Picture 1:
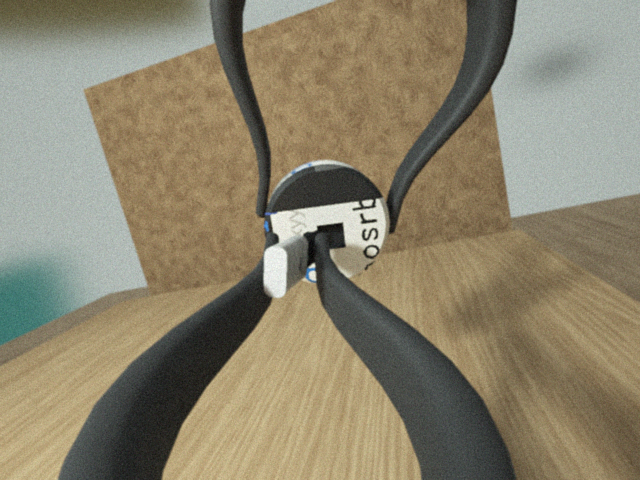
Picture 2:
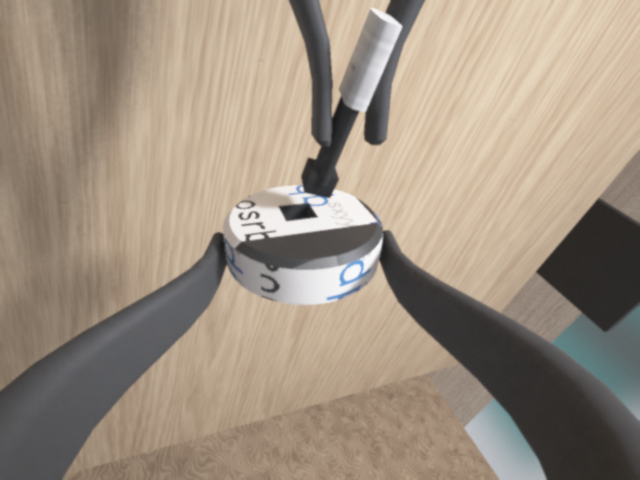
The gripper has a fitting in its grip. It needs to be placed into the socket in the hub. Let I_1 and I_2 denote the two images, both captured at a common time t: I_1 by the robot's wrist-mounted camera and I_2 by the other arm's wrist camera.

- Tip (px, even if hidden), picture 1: x=319, y=243
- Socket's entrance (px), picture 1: x=331, y=236
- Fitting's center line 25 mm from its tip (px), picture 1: x=303, y=253
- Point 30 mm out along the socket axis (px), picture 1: x=338, y=261
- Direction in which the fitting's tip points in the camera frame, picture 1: [0.22, -0.14, 0.97]
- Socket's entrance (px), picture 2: x=297, y=211
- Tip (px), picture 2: x=315, y=188
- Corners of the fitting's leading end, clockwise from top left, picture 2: x=301, y=177, x=325, y=183, x=329, y=198, x=303, y=193
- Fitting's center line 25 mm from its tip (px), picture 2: x=341, y=123
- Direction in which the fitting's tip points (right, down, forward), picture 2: [-0.34, 0.72, 0.60]
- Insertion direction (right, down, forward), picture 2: [-0.05, 0.84, 0.54]
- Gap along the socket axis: 9.0 mm
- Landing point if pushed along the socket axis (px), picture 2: x=314, y=210
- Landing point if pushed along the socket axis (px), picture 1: x=317, y=237
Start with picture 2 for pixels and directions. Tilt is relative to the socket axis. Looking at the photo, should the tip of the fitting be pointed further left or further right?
It should be pointed further right.
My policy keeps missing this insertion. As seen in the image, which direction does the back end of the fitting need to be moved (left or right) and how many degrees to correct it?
Left, 17 degrees
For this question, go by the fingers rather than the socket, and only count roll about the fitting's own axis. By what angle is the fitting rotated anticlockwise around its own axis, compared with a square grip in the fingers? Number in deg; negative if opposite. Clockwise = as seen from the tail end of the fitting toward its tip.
-1
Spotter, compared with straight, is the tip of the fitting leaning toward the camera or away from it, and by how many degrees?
Away from the camera, 7°
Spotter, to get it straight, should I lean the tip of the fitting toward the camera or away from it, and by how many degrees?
Toward the camera, 7°
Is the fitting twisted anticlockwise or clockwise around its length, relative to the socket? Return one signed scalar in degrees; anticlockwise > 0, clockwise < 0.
-9
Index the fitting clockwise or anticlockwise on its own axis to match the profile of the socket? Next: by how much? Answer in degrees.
9° anticlockwise
